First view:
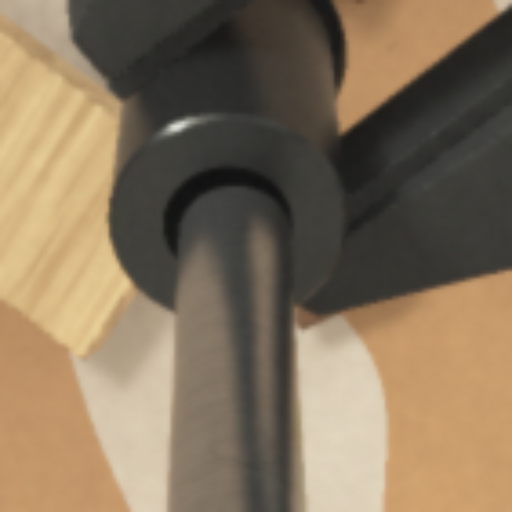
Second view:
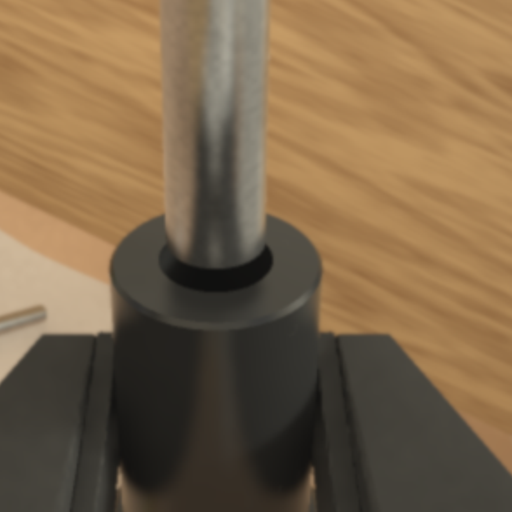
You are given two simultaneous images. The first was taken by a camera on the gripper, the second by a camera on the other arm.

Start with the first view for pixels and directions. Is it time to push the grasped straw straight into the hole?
Yes. It's lined up and straight, so push it straight in.
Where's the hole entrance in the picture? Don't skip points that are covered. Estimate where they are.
[228, 225]
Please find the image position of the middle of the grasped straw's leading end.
[234, 236]
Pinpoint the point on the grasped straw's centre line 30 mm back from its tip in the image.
[236, 467]
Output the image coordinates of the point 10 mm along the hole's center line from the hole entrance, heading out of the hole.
[227, 291]
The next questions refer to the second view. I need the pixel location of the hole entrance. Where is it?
[215, 257]
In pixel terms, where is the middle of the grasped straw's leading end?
[215, 239]
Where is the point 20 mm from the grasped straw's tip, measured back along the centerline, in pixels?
[215, 24]
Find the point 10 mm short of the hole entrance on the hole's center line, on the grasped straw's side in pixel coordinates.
[215, 159]
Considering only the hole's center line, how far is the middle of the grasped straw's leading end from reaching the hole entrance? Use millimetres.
2.4 mm
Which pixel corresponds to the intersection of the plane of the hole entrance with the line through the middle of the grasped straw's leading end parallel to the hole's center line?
[215, 262]
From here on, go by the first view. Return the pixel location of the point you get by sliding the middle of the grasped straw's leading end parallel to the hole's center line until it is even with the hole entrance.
[234, 221]
